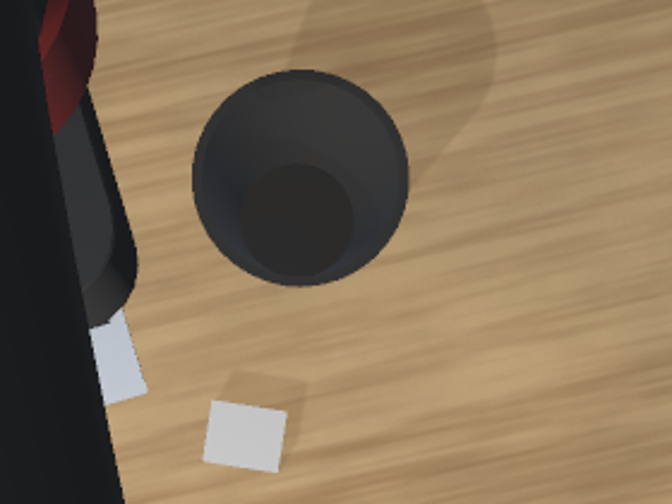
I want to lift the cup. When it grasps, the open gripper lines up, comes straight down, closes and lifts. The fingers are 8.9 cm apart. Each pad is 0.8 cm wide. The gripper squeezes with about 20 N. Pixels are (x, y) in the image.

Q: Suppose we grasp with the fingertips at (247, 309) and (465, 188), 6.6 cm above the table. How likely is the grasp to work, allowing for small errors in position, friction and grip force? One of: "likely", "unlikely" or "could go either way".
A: could go either way
